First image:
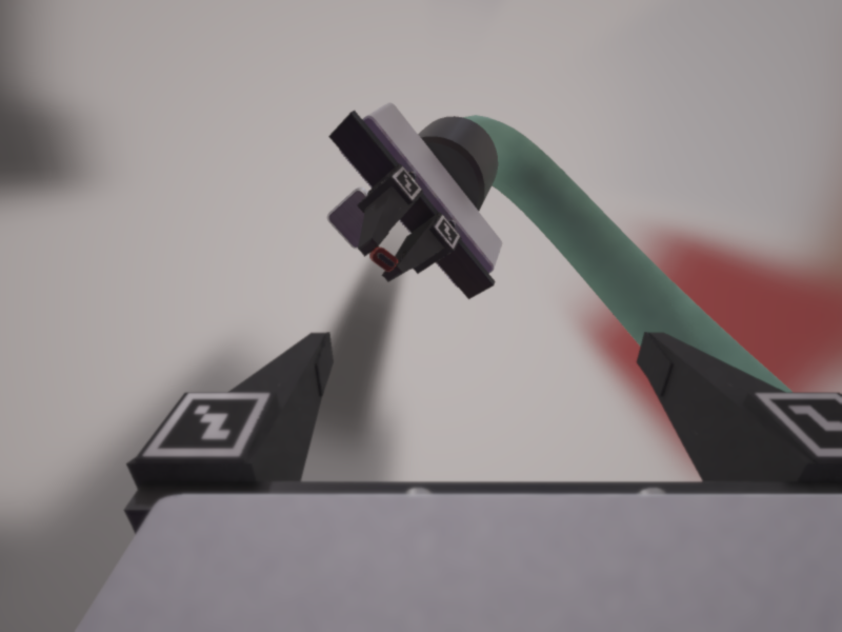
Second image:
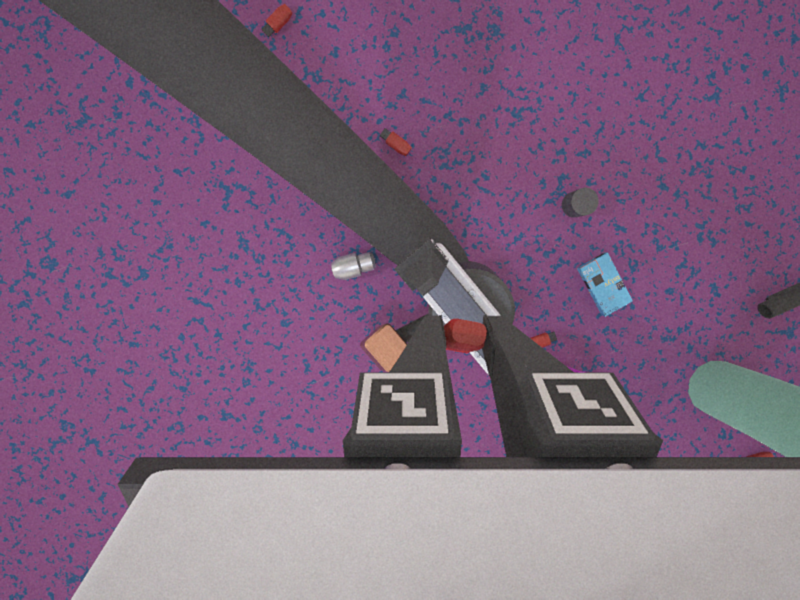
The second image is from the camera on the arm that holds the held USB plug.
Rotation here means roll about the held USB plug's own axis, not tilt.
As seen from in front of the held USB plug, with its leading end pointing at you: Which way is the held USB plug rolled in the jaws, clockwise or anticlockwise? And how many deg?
10° anticlockwise
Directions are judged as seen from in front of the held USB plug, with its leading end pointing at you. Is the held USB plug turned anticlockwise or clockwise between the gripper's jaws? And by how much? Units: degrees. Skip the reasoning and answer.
10° anticlockwise
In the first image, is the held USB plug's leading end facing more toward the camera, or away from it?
toward
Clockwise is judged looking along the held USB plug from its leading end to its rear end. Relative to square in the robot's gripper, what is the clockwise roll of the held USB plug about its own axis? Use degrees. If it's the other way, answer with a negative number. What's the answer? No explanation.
-10
